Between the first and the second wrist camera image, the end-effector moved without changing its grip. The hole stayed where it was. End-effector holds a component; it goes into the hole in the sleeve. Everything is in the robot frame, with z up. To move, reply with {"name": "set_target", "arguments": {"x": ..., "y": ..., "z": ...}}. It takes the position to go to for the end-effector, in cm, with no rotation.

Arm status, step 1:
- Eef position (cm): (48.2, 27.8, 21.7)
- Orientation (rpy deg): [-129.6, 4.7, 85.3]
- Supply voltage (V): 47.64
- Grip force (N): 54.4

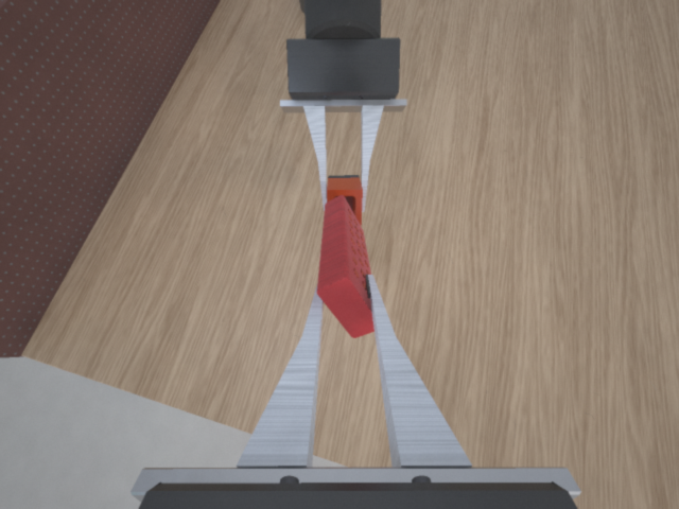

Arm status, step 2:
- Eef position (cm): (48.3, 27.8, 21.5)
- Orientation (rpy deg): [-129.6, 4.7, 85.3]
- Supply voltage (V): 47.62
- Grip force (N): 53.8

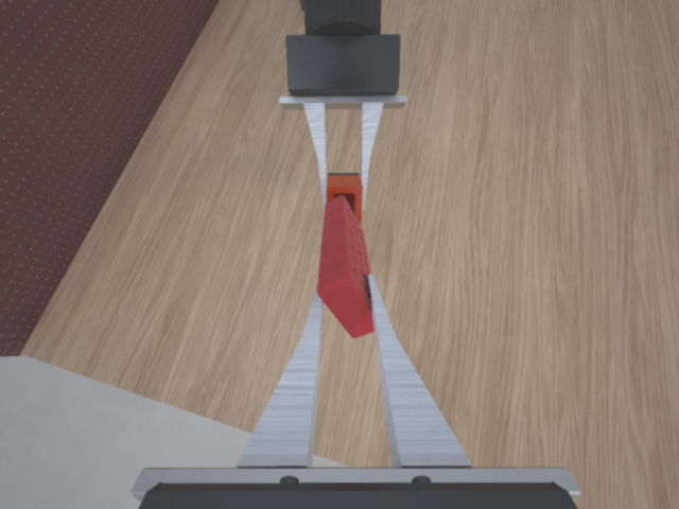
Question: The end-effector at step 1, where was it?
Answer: (48.2, 27.8, 21.7)
